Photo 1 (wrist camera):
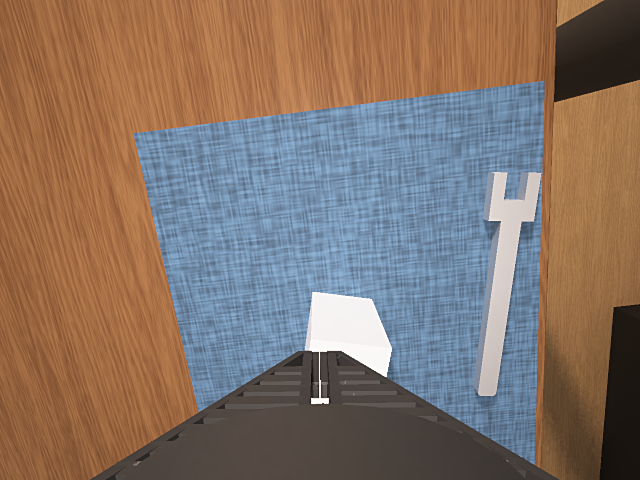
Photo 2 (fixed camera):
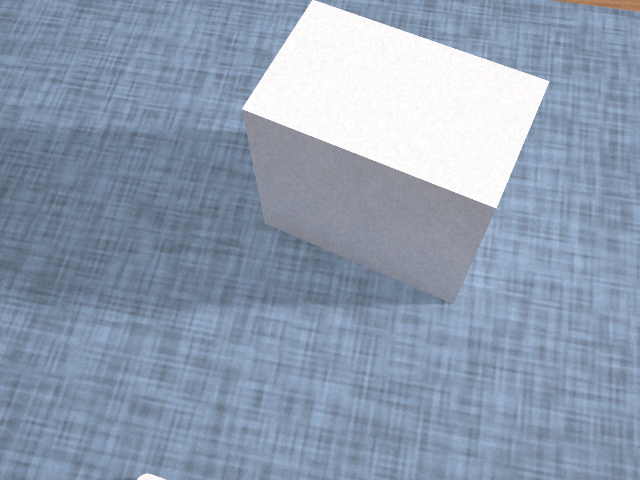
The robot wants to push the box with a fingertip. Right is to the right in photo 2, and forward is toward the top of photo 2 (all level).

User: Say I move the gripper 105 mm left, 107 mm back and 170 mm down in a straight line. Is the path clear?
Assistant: Yes.
